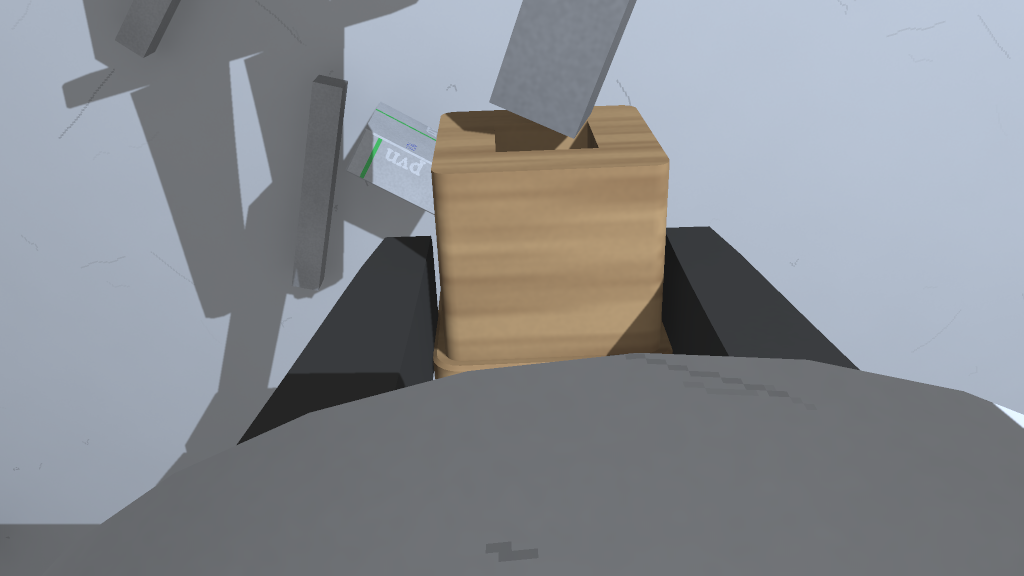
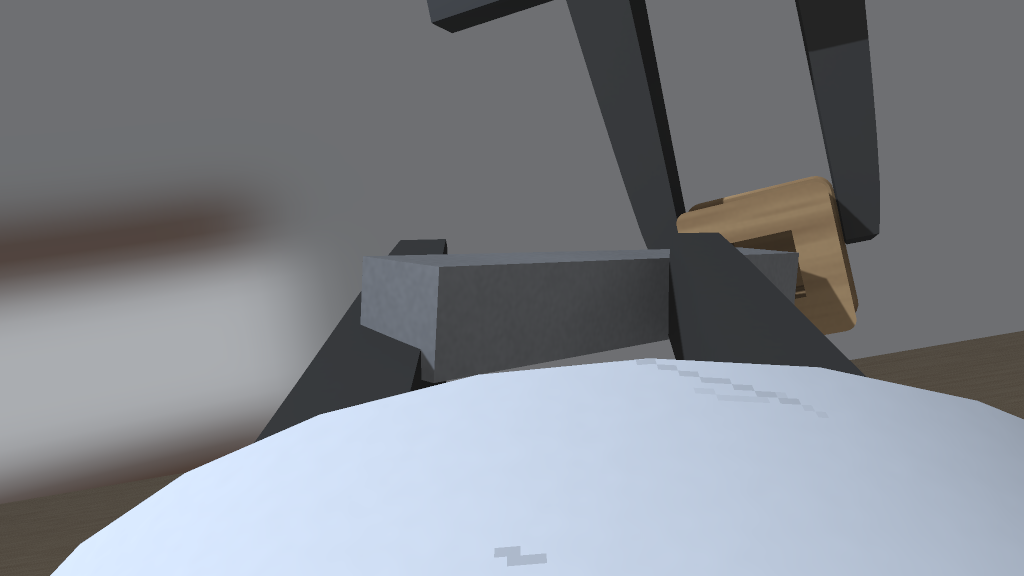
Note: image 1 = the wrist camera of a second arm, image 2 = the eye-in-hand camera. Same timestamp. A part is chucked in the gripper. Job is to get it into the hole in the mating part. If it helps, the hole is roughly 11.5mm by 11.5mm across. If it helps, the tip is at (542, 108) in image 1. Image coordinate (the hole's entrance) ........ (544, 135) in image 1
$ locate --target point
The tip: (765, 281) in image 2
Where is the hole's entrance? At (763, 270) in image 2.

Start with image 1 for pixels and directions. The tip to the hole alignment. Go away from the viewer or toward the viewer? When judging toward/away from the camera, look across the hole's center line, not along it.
Toward

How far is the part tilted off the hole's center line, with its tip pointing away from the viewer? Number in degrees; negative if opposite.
6

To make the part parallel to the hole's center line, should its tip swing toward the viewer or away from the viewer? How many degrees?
6° toward

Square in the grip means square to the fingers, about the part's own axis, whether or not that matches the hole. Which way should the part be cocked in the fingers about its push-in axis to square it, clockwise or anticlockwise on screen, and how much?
anticlockwise, 6°

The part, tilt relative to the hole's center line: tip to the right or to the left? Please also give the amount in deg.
20° left

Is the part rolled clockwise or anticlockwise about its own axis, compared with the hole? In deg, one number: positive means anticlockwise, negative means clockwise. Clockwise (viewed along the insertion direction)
-17

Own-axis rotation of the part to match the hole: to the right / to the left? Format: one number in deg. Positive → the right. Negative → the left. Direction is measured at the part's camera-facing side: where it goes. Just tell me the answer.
17

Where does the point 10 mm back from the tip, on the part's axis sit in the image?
(572, 26)

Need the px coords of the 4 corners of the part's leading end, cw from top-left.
(489, 102), (513, 80), (591, 113), (574, 138)

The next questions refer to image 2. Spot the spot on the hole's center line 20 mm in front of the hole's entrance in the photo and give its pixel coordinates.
(757, 281)

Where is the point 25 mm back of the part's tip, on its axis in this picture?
(692, 288)

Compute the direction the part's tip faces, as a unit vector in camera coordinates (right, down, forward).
[0.65, -0.05, 0.76]

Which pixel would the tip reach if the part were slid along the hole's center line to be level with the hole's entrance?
(766, 279)

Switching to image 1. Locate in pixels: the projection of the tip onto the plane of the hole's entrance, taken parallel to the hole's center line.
(542, 131)
